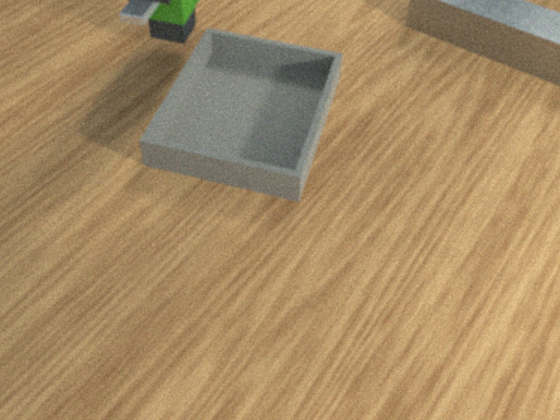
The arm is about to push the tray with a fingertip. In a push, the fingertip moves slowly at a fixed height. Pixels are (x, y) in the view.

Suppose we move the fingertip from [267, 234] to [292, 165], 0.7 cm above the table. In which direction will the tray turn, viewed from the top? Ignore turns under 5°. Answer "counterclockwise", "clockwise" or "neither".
counterclockwise
